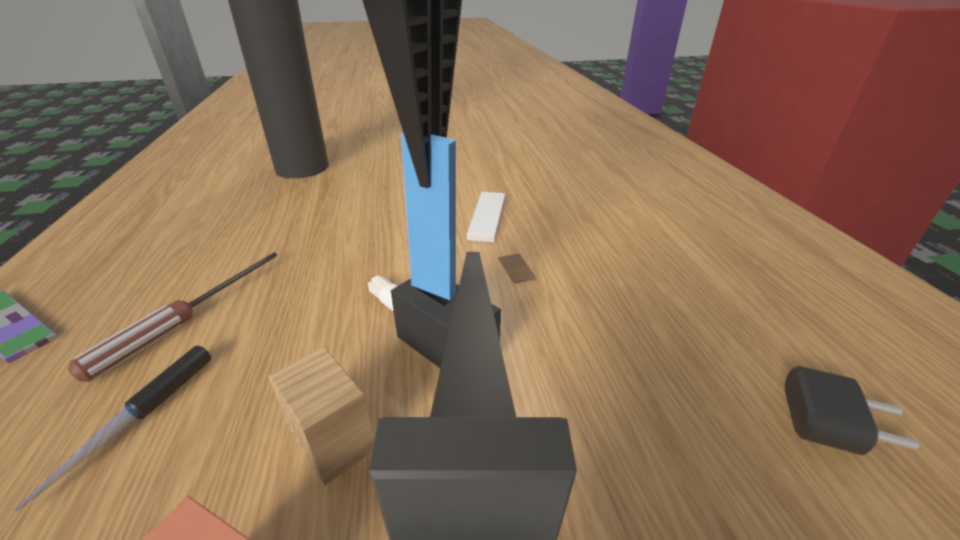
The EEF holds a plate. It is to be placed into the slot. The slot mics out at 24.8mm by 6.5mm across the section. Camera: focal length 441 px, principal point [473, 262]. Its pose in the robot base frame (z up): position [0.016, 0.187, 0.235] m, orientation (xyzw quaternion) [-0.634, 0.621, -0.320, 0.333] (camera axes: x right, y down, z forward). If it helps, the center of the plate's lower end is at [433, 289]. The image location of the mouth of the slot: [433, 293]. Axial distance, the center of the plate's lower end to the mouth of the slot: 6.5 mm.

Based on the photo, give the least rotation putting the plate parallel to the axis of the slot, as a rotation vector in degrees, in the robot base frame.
[-2, 0, 0]
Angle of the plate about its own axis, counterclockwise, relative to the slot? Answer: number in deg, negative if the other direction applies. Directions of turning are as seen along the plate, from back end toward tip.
13
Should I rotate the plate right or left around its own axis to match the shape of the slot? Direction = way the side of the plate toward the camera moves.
left
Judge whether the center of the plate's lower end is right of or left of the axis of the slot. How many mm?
0 mm
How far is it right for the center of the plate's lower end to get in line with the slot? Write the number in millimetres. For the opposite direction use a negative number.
0
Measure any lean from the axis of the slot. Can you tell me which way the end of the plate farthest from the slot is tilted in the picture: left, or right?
Right
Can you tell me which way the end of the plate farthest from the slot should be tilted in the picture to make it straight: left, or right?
Left
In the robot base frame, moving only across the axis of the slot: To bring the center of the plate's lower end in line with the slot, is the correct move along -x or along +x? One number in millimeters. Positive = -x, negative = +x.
-4
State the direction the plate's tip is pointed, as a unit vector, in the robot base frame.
[0.00, 0.03, -1.00]
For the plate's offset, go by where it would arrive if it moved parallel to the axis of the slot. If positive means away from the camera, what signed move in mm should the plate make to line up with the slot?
+4 mm
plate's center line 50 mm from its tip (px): [430, 207]
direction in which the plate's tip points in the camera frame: [-0.02, 0.82, 0.57]
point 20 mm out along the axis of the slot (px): [430, 264]
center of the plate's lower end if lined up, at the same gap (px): [432, 284]
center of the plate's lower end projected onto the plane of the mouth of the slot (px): [434, 298]
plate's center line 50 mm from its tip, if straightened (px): [427, 207]
